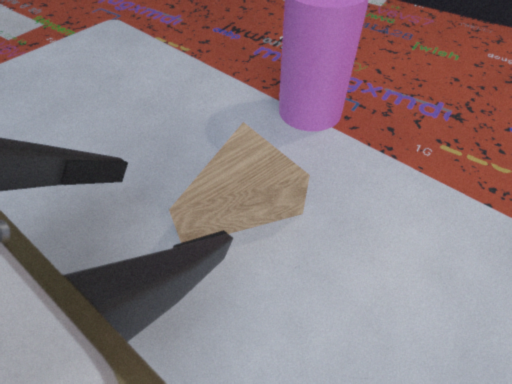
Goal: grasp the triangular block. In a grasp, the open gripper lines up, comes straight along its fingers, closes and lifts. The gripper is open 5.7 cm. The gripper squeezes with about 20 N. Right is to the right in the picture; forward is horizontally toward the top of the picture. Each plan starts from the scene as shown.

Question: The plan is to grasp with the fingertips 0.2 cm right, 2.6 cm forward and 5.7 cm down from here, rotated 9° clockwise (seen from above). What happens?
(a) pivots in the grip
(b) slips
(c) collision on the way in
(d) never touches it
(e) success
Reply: e

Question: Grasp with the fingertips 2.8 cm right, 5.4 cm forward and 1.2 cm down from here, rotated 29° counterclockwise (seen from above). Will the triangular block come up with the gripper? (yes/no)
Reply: no

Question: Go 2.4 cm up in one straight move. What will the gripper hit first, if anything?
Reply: Nothing

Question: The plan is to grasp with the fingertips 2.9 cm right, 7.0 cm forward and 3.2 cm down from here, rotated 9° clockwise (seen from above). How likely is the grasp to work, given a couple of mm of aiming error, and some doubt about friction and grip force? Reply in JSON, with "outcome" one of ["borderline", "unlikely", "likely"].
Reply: {"outcome": "unlikely"}

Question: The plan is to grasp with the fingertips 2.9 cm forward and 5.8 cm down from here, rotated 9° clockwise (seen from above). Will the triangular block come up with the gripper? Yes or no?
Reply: Yes

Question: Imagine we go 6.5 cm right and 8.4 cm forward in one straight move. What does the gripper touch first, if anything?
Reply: Nothing

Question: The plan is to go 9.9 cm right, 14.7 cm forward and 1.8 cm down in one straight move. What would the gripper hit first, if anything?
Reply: The cylinder

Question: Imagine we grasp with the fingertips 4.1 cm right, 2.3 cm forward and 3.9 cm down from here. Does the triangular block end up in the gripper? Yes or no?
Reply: No

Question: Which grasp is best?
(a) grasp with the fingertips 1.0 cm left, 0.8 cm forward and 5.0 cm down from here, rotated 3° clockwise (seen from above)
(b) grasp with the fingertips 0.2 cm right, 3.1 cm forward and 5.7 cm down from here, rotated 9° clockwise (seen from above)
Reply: (b)

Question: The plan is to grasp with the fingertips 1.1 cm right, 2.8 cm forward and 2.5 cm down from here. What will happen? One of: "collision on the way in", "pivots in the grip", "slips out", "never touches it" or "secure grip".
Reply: slips out
